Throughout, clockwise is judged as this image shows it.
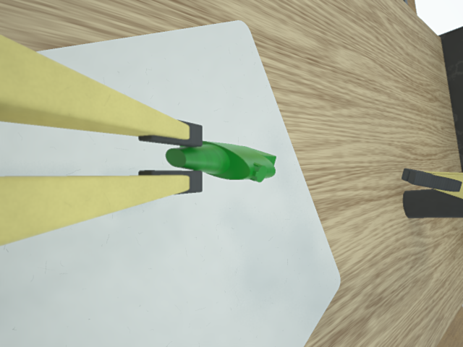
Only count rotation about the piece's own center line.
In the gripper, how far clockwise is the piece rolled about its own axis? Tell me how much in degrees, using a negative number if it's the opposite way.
18
